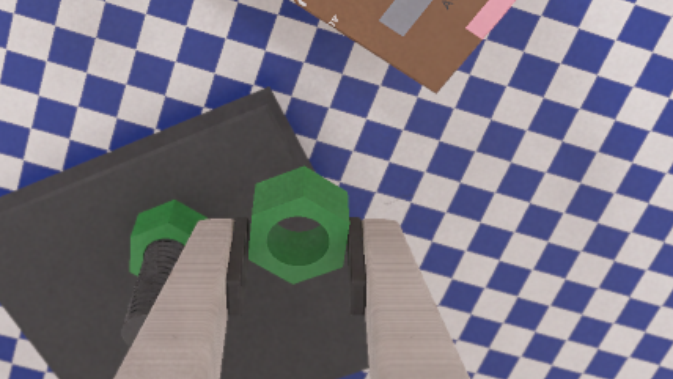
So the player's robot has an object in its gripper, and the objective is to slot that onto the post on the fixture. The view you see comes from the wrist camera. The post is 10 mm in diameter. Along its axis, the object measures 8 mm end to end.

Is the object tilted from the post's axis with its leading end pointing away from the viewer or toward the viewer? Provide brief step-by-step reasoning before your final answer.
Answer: If it were straight, the object would be seen about 37° from end-on
It's seen about 39° from end-on
Its tail end leans 39 - 37 = 2° away from the viewer, so its leading end points toward the viewer
So: toward

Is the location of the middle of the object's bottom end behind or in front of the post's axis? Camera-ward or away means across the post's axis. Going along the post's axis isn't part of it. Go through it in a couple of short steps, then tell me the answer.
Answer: Leading end at (299, 208), post at (146, 335)
Gap along the axis ≈ 0.5 mm
Pushed straight on, it lands at (299, 206)
Its miss has a component of 148.6 px toward the viewer
Scale that way ≈ 4.36 px/mm
Offset = 148.6 / 4.36 = 34.1 mm
So: in front

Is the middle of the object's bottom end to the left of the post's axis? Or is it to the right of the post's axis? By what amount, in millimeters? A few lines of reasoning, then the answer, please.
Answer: Leading end at (299, 208), post at (146, 335)
Gap along the axis ≈ 0.5 mm
Pushed straight on, it lands at (299, 206)
Its miss has a component of 129.4 px to the right
Scale that way ≈ 5.46 px/mm
Offset = 129.4 / 5.46 = 23.7 mm
So: right, 23.7 mm

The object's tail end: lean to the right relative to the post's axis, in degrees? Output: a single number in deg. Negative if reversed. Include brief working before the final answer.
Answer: Leading end at (299, 208)
10 mm back along its center line: (297, 247)
If it were straight, that would be at (298, 245)
The difference has a component of 0.3 px to the right
At about 6.09 px/mm, that's 0.3 / 6.09 = 0.0 mm
Its tail end leans asin(0.0 / 10) = 0° that way
So: 0

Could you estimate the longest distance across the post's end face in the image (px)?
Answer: 51 px

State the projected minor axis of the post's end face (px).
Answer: 38 px

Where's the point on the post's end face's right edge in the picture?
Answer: (171, 338)

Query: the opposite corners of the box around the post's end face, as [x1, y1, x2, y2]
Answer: [121, 315, 171, 354]

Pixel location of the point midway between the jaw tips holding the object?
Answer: (298, 231)

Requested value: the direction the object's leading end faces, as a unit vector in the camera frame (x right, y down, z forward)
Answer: [0.00, -0.40, 0.92]

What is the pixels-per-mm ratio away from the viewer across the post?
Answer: 4.0

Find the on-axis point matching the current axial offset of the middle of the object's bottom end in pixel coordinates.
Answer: (146, 337)
